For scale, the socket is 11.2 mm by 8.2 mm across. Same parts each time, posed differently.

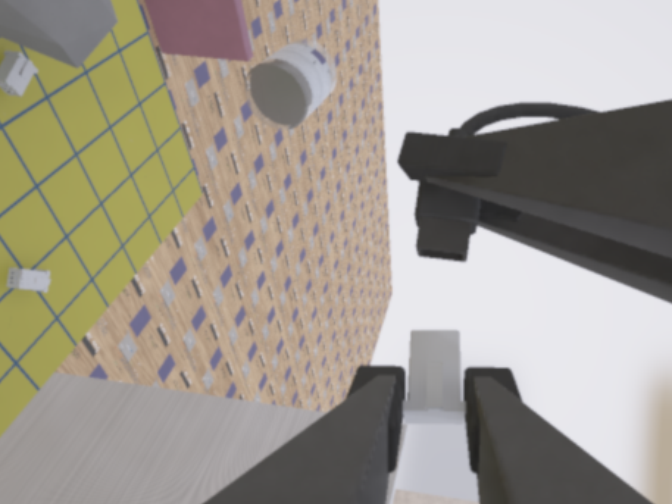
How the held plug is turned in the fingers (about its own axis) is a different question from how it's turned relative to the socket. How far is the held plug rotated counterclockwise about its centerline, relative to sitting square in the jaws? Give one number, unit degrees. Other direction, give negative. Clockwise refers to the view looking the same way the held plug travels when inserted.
0
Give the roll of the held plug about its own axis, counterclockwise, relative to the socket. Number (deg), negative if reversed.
0

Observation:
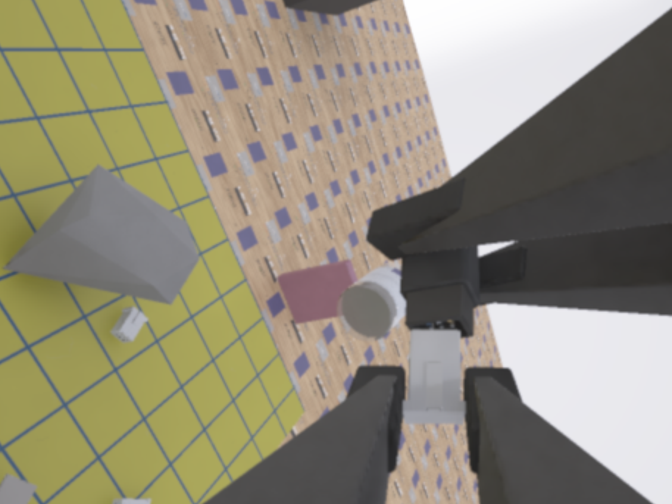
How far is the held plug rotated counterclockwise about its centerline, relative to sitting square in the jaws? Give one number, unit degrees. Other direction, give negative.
0
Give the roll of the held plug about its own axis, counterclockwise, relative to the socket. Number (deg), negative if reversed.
-18

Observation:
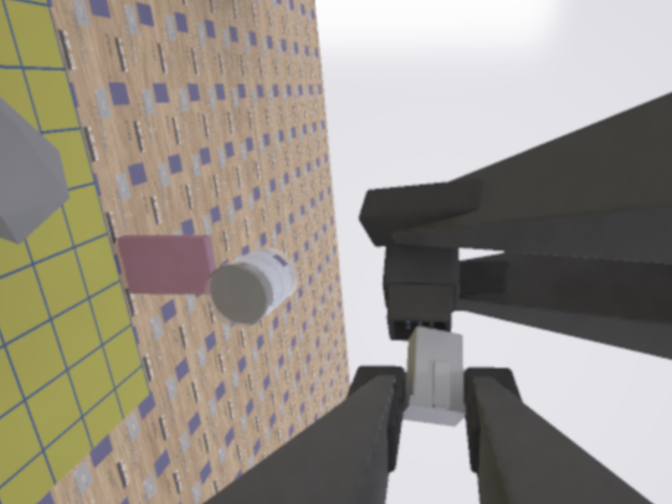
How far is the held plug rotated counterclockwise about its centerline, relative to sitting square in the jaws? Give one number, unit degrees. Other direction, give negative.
-18
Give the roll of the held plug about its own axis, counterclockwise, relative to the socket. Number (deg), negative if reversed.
-18

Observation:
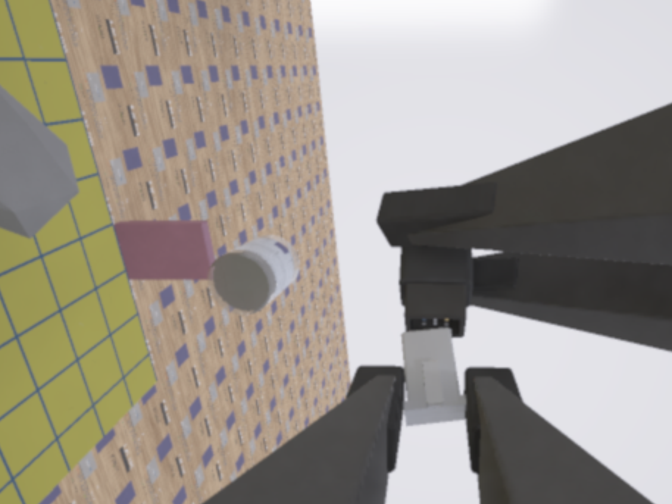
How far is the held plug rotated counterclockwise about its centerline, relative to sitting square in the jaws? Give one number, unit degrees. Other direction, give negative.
0
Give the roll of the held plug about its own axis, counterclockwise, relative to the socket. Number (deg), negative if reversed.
0

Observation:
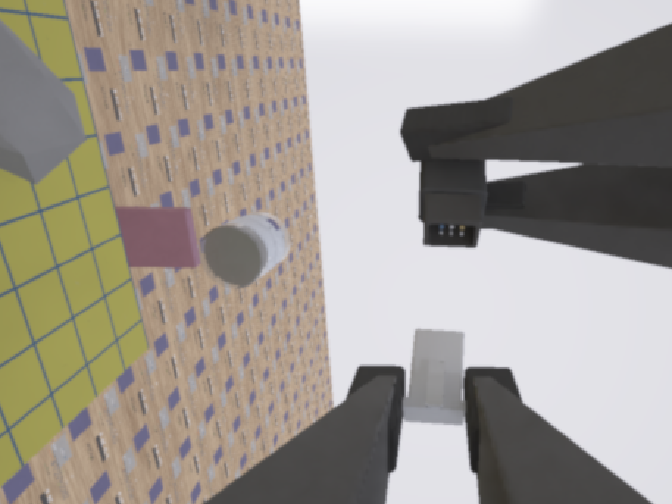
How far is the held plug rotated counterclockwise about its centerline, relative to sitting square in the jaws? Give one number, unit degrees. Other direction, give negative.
0
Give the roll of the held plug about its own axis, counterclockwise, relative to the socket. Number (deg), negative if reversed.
2

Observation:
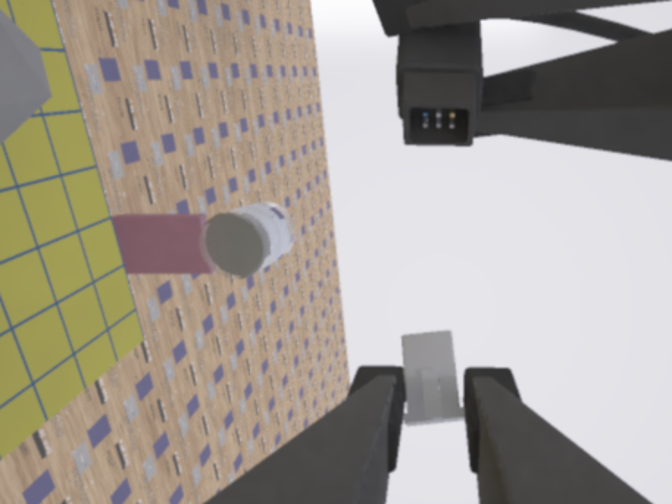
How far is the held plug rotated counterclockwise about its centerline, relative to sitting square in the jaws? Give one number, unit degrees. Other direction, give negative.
4
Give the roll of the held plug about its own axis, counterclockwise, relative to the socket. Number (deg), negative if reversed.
4

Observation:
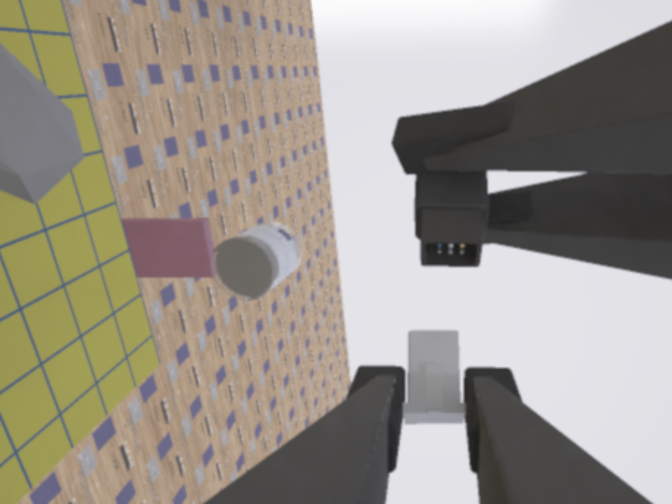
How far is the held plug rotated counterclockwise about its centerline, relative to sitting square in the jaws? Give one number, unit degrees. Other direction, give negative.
0
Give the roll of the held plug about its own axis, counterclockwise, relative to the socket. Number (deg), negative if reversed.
0

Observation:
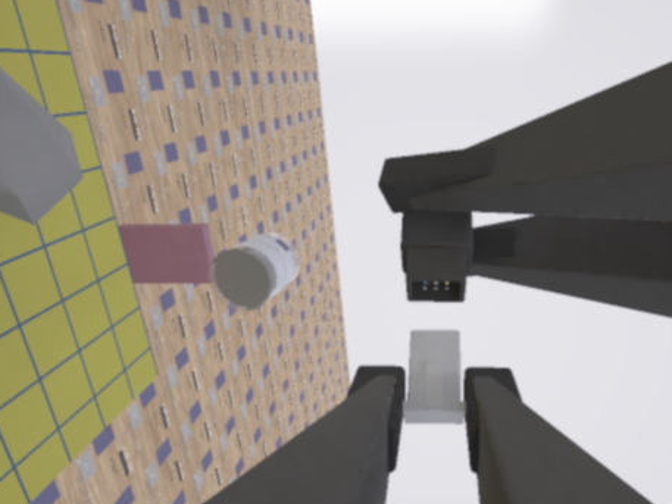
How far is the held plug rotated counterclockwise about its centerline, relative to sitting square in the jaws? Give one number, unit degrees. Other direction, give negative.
0
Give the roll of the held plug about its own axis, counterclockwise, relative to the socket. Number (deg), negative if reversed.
0
